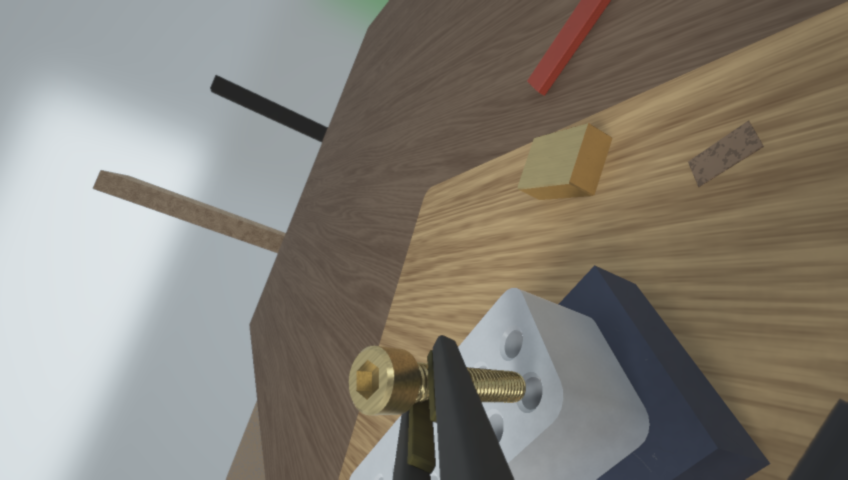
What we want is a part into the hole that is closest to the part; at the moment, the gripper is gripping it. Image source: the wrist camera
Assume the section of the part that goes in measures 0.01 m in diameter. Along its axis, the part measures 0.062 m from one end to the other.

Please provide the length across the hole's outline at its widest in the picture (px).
33 px
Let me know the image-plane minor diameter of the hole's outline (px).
21 px
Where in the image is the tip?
(513, 386)
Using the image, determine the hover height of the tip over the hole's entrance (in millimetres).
5.9 mm
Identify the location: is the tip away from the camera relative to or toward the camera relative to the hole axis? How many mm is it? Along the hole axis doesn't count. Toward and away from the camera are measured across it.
Away, 0.7 mm
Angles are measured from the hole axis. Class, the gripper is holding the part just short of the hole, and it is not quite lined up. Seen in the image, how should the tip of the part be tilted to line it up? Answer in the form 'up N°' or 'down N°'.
down 7.1°
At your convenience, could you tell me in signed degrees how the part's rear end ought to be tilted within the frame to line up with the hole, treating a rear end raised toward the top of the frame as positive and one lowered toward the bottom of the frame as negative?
+7.1°
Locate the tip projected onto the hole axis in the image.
(514, 388)
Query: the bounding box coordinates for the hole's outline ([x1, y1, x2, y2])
[518, 375, 539, 408]
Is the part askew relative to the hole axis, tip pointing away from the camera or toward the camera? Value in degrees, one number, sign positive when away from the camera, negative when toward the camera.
+20.8
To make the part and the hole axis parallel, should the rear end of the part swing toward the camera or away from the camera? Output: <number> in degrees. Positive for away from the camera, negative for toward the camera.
+20.8
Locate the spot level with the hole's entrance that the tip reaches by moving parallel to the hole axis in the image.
(527, 391)
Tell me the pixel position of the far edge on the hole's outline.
(518, 389)
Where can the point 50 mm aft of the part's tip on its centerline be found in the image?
(404, 381)
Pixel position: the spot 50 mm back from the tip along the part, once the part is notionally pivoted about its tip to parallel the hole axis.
(374, 345)
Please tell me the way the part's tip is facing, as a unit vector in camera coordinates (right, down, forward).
[0.68, 0.25, 0.70]
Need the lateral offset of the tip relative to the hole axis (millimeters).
0.7 mm
